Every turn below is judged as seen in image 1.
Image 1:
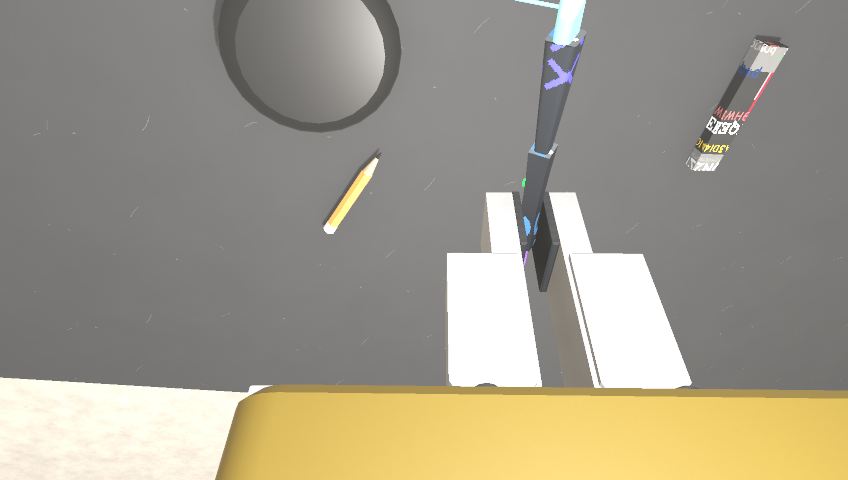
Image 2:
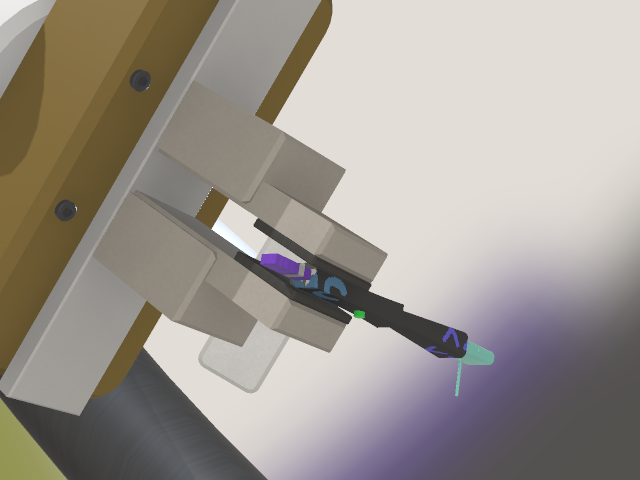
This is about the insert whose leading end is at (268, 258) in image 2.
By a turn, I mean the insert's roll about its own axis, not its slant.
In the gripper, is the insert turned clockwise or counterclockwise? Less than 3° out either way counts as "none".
clockwise

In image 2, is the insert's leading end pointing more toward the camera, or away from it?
toward
